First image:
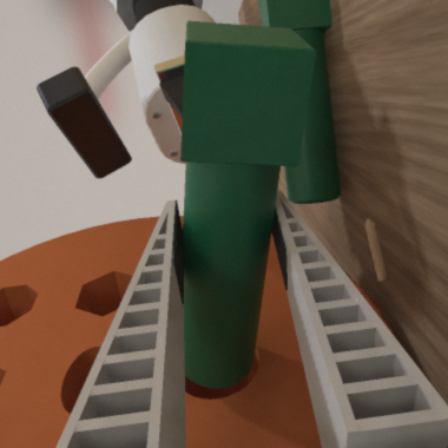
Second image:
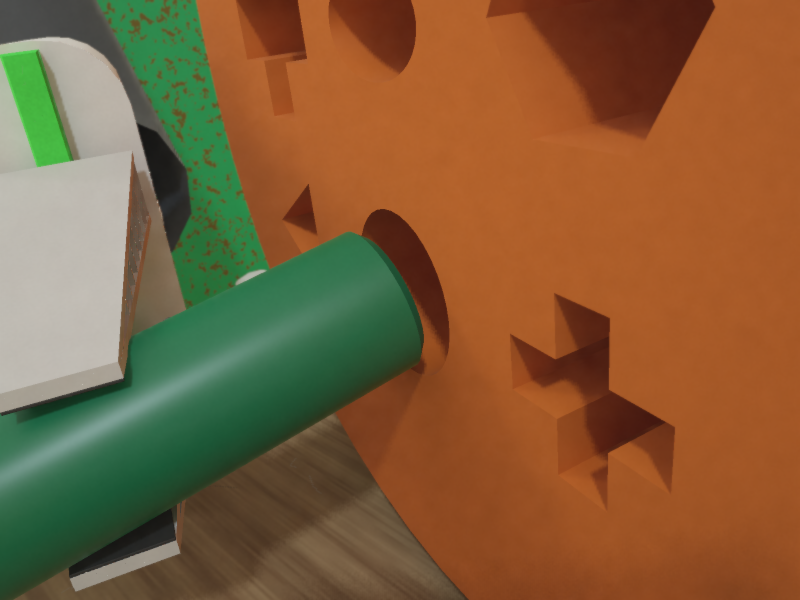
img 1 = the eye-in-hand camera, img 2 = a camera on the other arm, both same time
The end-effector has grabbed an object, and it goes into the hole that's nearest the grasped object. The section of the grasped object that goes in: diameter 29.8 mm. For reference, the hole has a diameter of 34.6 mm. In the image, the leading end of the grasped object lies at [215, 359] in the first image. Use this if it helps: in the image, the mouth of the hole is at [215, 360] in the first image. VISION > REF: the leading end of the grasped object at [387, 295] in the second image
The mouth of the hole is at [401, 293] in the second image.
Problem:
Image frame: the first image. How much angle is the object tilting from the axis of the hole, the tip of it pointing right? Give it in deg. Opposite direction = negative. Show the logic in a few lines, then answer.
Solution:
Tip at [215, 359]
50 mm back along its center line: [225, 253]
If it were straight, that would be at [199, 254]
The difference has a component of 25.6 px right
At about 2.9 px/mm, that's 25.6 / 2.9 = 8.8 mm
Its tail end leans asin(8.8 / 50) = 10° that way, so its tip points left
Answer: -10
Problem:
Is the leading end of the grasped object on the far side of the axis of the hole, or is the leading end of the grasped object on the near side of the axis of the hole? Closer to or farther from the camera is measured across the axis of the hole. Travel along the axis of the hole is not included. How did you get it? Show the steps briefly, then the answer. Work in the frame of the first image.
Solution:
The first image: tip at [215, 359], hole at [215, 360]
The second image: tip at [387, 295], hole at [401, 293]
Let g be the gap along the axis, d the offset away from the first image's camera, and s the offset to the right in the first image
s ≈ 0.0 mm
In the first image it looks 0.6 mm out along the axis: 0.68 g + 0.74 d = 0.6
In the second image it looks 2.8 mm out along the axis: 0.91 g - 0.38 d + 0.16 s = 2.8
Solving: g = 2.5 mm, d = -1.5 mm
Answer: Near side
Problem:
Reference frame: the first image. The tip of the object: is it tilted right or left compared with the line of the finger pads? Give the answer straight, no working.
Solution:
Left
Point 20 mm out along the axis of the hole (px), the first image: [209, 322]
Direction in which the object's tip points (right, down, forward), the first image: [-0.08, 0.90, 0.42]
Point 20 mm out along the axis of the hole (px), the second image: [309, 324]
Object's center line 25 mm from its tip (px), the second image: [275, 355]
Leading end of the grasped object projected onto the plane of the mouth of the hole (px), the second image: [397, 291]
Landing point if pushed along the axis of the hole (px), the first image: [216, 363]
